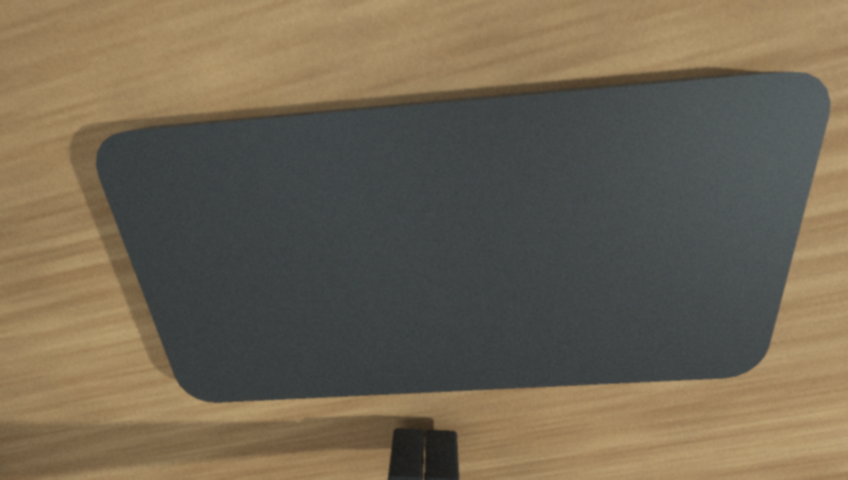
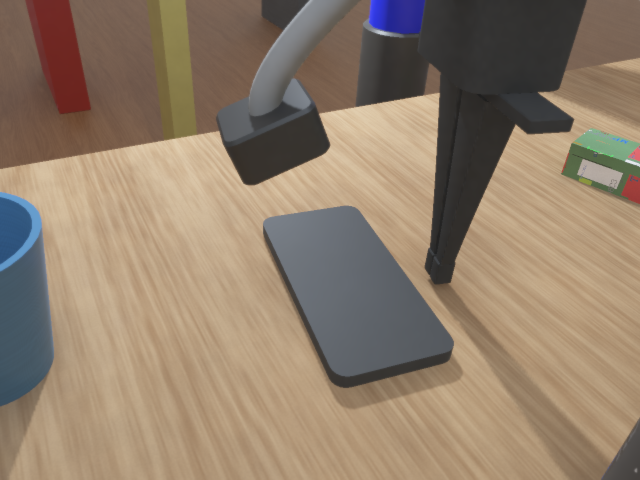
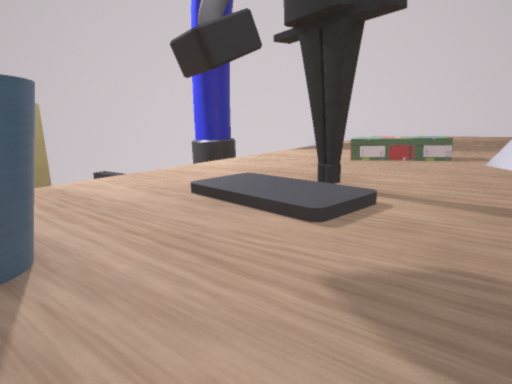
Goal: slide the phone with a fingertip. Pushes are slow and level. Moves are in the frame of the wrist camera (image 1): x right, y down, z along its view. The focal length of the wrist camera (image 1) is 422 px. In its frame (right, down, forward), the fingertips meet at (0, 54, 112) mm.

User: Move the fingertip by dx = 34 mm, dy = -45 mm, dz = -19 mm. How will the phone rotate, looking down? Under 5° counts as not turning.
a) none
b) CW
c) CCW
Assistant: c

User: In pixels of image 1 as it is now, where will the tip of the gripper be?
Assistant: (580, 281)

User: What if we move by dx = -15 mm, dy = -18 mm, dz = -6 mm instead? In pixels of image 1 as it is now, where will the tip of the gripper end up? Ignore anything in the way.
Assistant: (364, 380)
